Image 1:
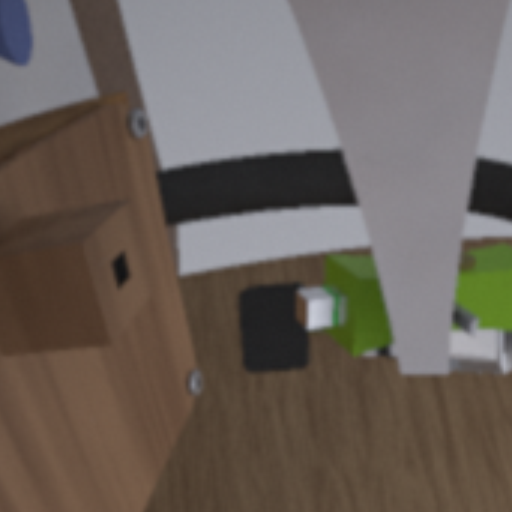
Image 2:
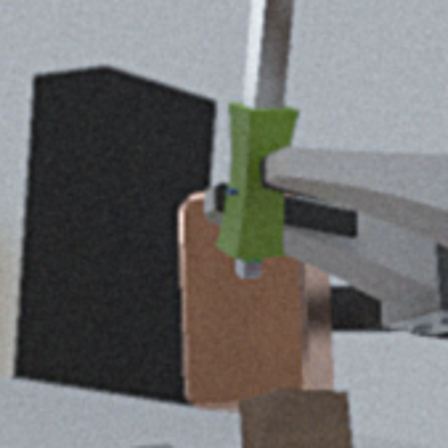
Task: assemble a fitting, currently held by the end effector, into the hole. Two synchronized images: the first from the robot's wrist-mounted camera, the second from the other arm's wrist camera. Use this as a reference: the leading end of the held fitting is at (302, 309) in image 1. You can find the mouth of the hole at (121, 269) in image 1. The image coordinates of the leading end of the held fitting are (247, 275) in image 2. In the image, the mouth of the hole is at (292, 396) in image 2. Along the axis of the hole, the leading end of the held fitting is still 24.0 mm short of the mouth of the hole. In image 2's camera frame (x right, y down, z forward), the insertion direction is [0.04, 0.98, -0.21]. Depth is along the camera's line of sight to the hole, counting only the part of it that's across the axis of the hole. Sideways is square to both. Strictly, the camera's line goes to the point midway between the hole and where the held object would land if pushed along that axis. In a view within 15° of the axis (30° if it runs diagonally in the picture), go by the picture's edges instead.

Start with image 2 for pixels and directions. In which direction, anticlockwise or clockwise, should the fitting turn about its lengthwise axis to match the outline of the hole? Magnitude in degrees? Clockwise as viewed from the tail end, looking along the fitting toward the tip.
Can't tell exactly from this view: somewhere between 15.0 deg clockwise and 38.0 deg anticlockwise. A closer look or another angle would help.
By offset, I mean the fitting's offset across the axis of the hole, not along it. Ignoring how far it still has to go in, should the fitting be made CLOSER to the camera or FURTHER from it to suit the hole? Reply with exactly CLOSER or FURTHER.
CLOSER
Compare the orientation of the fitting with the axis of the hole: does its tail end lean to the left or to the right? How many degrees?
right, 9.4 deg
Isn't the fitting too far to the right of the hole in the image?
No
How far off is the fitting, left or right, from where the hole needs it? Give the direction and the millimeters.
6 mm left
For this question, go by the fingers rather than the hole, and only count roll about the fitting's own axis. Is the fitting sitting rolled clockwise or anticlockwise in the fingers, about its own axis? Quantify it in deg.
Unclear from this view: somewhere between 43.0 deg clockwise and 10.0 deg anticlockwise. I'd look again from closer, or from another side.
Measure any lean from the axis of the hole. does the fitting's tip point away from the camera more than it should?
yes
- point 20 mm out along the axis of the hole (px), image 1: (273, 257)
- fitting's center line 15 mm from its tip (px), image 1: (415, 295)
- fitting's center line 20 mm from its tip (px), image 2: (257, 170)
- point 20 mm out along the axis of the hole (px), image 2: (284, 290)
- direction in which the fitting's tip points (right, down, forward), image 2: [-0.04, 0.92, 0.39]
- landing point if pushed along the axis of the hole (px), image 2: (256, 400)
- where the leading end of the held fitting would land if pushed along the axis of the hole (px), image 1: (114, 319)
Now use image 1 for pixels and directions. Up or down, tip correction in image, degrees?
Up 6.1°
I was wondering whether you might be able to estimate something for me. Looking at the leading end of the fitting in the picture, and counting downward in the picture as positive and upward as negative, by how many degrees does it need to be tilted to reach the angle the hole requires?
-6.1°
